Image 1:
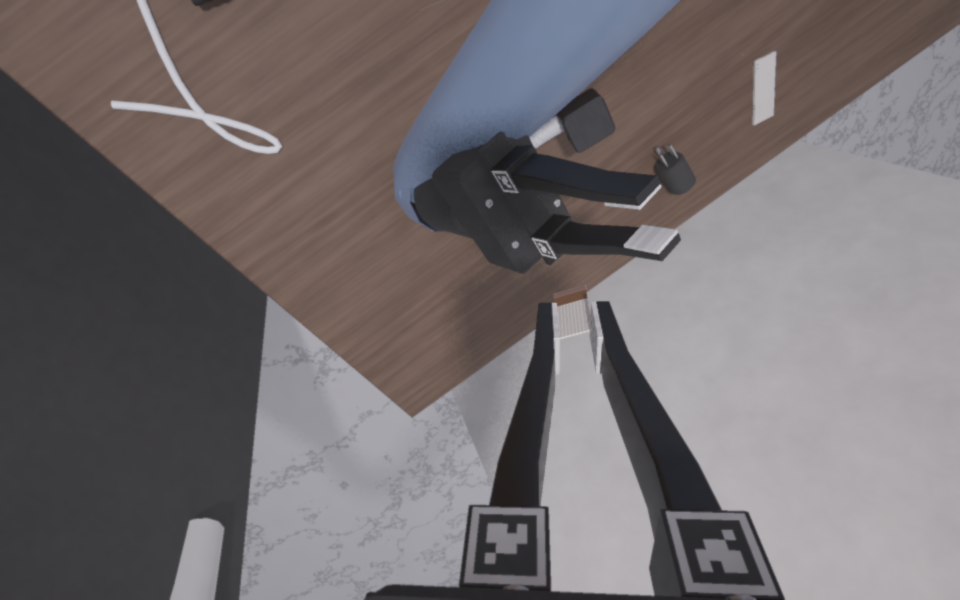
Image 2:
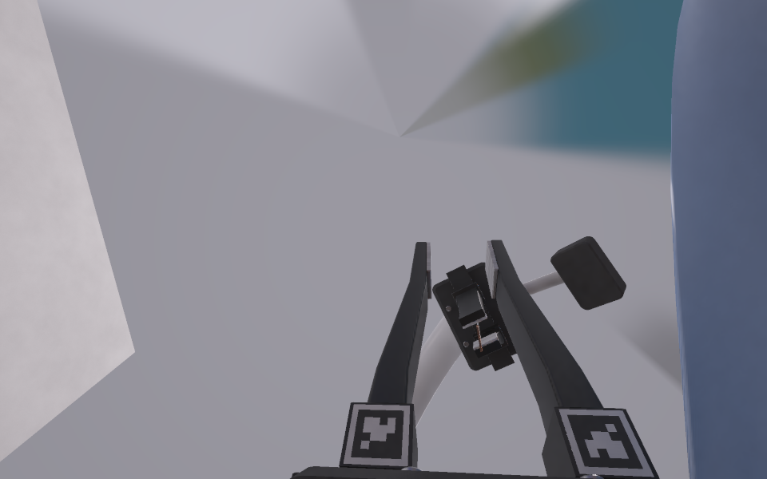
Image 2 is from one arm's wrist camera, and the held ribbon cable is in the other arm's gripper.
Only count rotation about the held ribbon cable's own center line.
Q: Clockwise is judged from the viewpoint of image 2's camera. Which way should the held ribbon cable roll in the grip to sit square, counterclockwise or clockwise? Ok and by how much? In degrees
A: counterclockwise, 18°

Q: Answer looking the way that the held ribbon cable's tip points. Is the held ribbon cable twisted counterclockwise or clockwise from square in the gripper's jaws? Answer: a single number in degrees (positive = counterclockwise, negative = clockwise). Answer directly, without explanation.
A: 18

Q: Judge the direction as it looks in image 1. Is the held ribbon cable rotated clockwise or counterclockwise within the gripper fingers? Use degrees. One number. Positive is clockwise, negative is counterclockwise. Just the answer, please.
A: -18

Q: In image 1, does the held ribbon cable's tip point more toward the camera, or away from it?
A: away
